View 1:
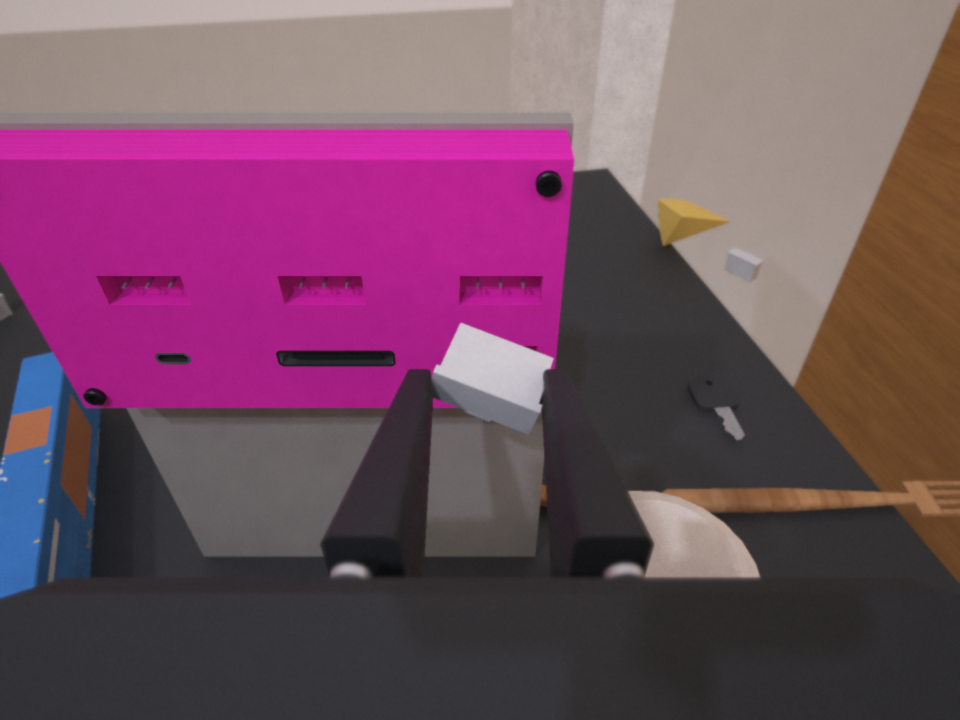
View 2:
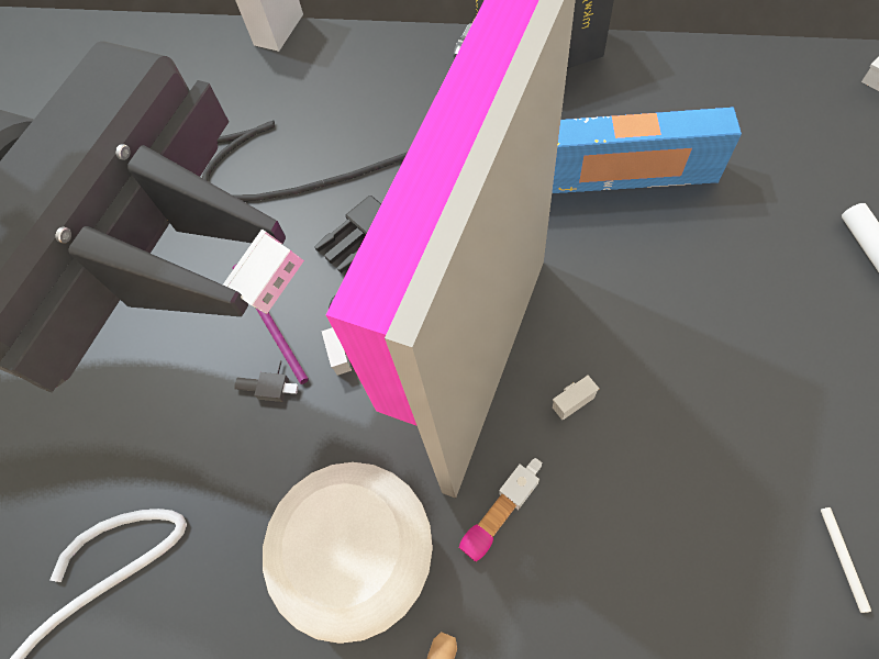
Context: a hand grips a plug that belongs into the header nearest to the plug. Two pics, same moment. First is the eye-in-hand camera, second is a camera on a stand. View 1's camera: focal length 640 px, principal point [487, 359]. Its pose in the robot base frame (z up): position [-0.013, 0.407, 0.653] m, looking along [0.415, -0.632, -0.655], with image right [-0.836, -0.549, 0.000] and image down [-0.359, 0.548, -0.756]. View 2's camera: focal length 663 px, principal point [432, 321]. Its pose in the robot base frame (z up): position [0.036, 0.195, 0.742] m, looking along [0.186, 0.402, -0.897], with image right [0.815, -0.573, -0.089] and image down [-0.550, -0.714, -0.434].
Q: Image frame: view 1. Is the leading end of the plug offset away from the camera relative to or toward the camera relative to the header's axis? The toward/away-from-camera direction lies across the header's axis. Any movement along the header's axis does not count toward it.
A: Toward

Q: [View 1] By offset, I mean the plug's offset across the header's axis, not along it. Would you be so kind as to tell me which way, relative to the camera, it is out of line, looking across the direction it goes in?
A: Toward the camera

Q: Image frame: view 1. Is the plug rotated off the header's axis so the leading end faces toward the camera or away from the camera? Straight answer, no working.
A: Toward

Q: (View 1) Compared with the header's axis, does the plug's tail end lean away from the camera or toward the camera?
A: Away

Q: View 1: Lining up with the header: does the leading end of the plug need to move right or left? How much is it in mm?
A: Left, 0.2 mm

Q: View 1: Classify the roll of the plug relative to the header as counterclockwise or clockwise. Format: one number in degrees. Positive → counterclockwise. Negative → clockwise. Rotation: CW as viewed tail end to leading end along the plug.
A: -13

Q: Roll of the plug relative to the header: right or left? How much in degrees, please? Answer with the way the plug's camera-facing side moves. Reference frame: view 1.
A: Right, 13°

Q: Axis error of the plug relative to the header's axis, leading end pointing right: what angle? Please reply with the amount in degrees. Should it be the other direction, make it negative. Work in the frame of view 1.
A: 18

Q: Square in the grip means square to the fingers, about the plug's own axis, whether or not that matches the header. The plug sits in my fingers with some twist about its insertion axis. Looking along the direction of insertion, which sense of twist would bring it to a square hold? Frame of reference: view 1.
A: Counterclockwise

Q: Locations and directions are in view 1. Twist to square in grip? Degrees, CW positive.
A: -12°
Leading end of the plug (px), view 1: [503, 351]
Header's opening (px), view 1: [500, 290]
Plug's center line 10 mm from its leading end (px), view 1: [489, 386]
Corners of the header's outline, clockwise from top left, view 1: [458, 276], [542, 276], [540, 304], [459, 304]
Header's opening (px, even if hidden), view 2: [373, 321]
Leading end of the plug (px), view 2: [278, 282]
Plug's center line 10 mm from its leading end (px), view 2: [259, 269]
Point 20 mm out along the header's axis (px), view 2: [317, 303]
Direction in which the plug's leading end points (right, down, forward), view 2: [0.74, 0.46, -0.48]
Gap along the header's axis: 32.2 mm
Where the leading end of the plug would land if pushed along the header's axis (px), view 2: [370, 312]
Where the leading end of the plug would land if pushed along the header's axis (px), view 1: [500, 269]
